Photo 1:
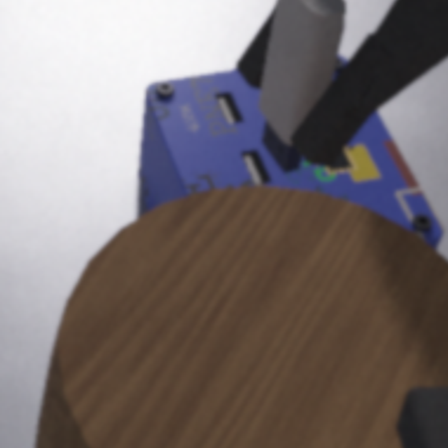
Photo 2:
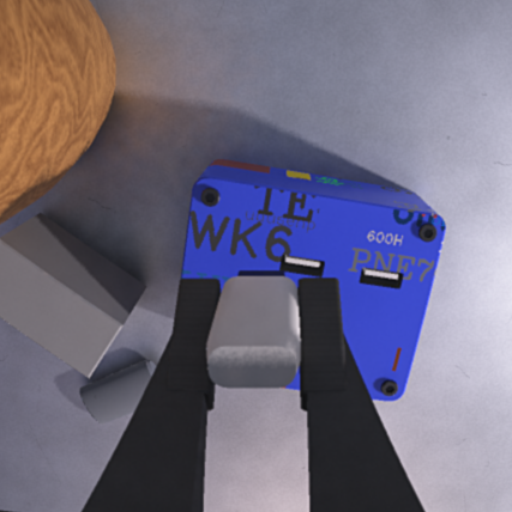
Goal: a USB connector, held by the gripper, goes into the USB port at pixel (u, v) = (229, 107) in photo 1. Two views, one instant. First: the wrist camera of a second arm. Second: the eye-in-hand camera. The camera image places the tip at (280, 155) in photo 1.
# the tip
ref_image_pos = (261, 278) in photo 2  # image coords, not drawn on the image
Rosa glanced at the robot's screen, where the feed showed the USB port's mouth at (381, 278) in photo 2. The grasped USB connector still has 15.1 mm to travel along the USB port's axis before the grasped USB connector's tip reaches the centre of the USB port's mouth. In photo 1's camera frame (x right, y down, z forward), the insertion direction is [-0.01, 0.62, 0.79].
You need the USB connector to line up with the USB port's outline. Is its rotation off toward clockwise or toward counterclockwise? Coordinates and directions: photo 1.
It's off toward counterclockwise.
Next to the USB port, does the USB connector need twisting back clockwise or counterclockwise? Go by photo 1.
clockwise
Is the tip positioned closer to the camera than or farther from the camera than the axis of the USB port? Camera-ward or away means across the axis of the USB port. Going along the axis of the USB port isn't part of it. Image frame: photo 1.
closer
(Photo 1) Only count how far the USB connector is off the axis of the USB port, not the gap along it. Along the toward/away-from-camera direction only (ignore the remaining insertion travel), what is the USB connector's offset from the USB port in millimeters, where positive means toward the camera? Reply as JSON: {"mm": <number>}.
{"mm": 30.5}
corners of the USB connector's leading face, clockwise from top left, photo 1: (260, 142), (276, 137), (300, 169), (284, 174)
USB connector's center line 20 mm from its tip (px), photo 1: (293, 96)
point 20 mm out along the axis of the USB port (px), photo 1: (238, 51)
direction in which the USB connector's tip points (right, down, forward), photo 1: [-0.01, 0.61, 0.79]
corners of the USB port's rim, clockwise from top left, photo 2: (362, 266), (404, 273), (400, 289), (358, 283)
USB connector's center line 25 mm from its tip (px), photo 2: (257, 314)
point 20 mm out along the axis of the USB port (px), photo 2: (393, 303)
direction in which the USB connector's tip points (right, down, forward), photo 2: [-0.02, -0.24, 0.97]
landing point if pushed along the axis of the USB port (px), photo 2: (263, 261)
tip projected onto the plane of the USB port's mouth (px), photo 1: (271, 196)
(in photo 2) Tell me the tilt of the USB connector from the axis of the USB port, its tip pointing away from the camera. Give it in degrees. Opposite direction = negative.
0
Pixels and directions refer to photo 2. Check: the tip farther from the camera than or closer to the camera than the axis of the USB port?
closer
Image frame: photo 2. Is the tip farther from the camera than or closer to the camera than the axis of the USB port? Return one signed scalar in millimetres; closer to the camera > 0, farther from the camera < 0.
11.9
